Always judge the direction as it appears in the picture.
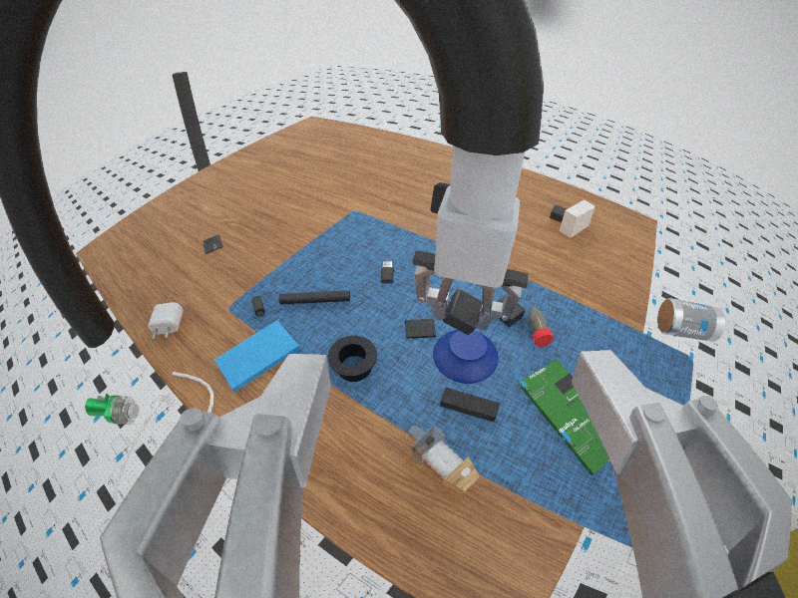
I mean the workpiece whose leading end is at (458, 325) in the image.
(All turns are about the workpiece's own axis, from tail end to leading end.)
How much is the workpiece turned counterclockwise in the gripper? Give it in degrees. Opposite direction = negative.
-21

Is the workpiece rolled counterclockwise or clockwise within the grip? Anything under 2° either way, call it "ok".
Clockwise
